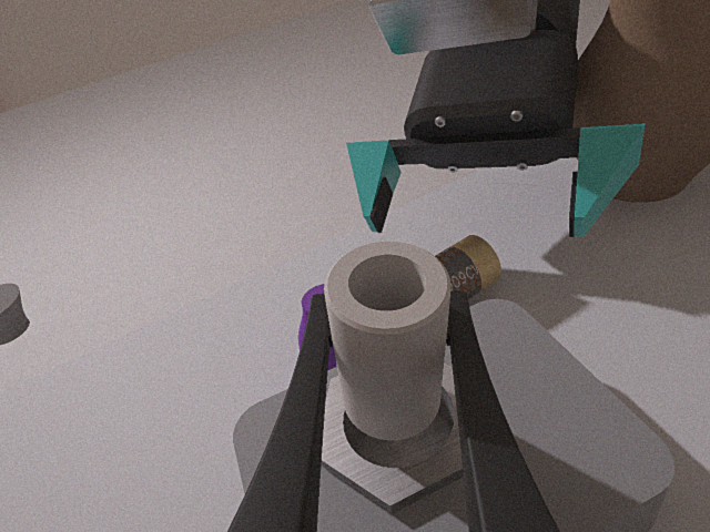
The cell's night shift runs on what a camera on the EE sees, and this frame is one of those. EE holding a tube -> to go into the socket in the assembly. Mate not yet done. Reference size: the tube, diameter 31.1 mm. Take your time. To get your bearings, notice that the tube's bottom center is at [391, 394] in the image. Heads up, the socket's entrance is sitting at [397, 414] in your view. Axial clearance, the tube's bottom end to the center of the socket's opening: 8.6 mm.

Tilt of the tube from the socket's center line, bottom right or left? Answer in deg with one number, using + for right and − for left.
-6.3

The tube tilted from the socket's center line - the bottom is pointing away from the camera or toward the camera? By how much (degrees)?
6.7° away

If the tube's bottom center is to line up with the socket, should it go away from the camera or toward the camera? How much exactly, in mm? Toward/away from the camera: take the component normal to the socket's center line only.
2.1 mm toward

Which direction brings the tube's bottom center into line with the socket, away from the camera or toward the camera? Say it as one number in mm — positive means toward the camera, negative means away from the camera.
2.1

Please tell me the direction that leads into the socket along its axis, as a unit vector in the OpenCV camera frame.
[0.19, 0.76, 0.62]

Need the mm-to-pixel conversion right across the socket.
3.1

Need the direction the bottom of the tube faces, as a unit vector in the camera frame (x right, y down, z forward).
[0.07, 0.71, 0.70]

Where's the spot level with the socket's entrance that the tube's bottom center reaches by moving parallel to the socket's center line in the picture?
[395, 409]
